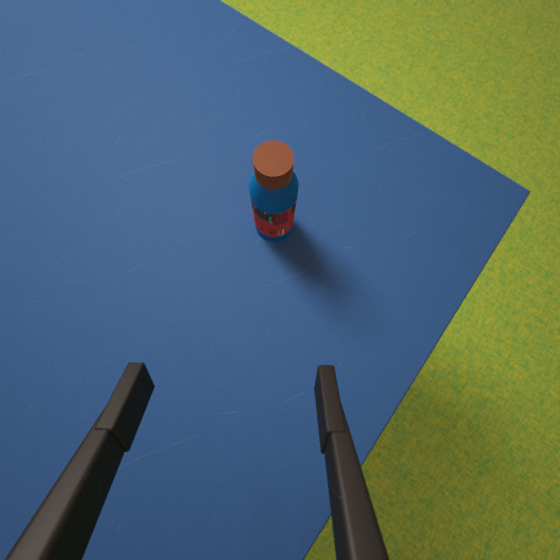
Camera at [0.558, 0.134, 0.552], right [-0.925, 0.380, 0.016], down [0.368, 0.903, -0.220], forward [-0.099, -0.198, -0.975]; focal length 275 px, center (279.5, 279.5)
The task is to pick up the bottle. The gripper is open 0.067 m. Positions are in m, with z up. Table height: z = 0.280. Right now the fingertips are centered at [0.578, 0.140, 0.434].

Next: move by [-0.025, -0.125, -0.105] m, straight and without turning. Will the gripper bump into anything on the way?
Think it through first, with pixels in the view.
Path of the gripper's tip: [233, 375] to [228, 211]
Height above the table: 0.154 m to 0.049 m
After 0.146 m, a finger hits the bottle at [273, 212].
Answer: Yes

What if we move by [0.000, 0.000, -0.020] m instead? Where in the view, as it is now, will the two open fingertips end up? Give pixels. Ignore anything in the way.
[169, 369] and [310, 371]

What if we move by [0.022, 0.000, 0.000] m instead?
[96, 397] and [265, 399]

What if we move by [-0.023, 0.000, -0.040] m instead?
[221, 350] and [342, 351]

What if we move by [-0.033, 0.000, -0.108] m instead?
[249, 342] and [333, 344]
